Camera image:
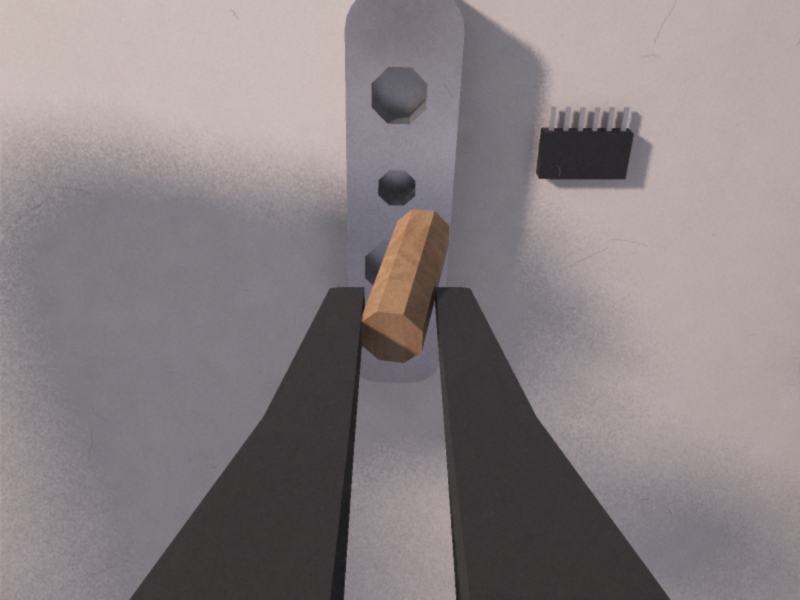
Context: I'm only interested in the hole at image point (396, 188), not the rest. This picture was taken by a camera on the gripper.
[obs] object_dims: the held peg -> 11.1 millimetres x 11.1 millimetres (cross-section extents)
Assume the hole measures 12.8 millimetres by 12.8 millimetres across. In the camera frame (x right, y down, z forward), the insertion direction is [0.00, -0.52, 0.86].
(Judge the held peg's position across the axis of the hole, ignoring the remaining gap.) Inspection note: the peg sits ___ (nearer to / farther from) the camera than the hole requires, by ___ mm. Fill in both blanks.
Nearer to, 24.7 mm
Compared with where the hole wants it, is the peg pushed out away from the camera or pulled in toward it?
Pulled in
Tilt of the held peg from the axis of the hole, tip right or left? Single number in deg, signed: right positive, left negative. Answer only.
+11
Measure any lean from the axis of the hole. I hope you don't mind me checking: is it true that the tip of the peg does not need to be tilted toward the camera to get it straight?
Yes
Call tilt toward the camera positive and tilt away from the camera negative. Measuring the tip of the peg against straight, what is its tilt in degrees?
+6°
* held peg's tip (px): (423, 232)
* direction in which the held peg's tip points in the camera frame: [0.19, -0.60, 0.78]
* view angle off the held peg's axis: 33 degrees
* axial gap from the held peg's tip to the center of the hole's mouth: 87.4 mm
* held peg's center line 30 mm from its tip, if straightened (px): (428, 306)
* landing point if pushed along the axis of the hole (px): (415, 115)
